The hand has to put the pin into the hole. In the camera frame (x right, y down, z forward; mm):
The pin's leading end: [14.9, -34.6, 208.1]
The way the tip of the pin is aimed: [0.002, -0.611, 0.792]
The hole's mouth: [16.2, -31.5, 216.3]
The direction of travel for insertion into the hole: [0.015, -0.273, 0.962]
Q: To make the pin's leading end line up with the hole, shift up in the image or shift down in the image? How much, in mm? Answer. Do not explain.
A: down, 5.3 mm
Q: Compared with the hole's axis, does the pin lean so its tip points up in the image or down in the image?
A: up
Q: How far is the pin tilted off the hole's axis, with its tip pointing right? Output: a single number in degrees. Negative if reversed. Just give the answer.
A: -0.7
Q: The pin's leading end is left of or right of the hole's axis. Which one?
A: left
